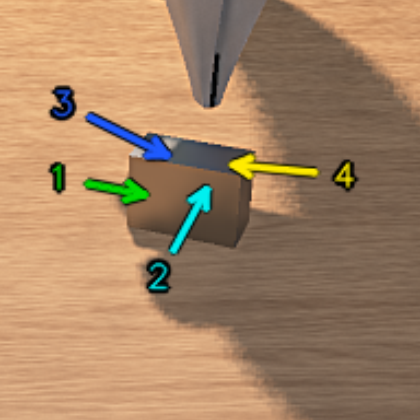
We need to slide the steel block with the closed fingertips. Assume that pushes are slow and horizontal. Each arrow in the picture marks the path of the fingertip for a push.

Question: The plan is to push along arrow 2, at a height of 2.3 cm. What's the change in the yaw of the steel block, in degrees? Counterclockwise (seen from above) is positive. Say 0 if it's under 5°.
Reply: 32
